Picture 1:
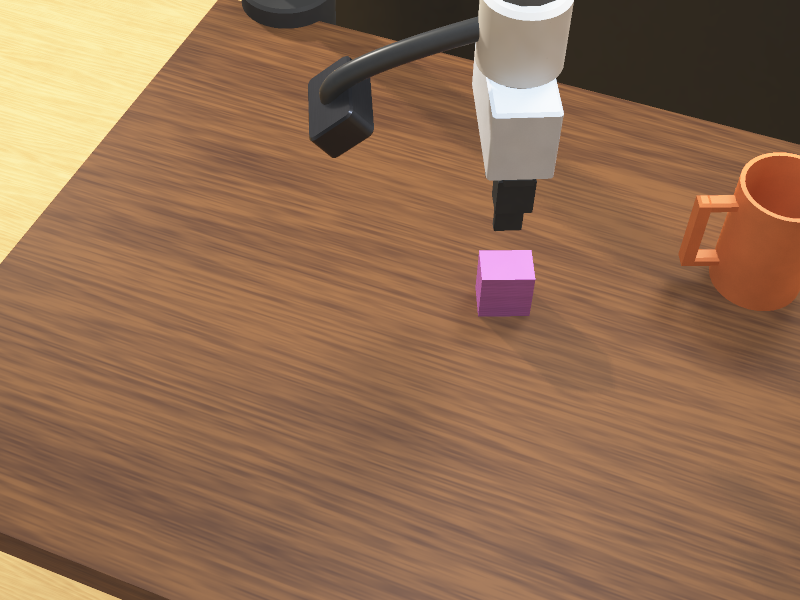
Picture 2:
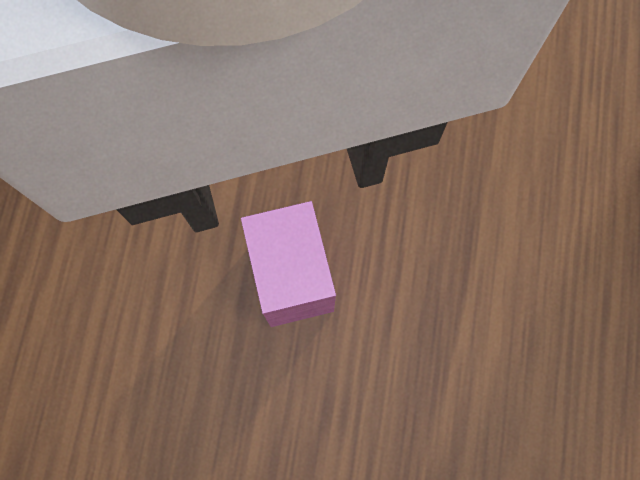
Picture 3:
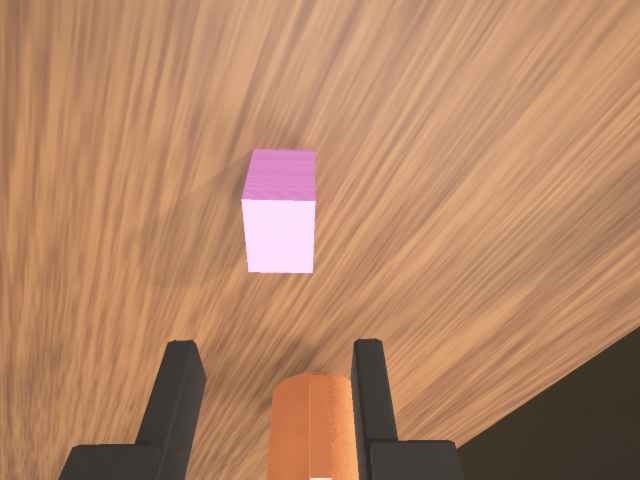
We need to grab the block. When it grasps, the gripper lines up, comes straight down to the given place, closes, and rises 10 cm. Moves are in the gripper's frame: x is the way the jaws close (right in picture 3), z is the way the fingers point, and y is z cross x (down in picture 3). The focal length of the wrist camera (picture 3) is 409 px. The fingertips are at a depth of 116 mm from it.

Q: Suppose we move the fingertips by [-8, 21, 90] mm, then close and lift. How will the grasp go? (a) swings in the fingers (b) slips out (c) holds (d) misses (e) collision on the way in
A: c
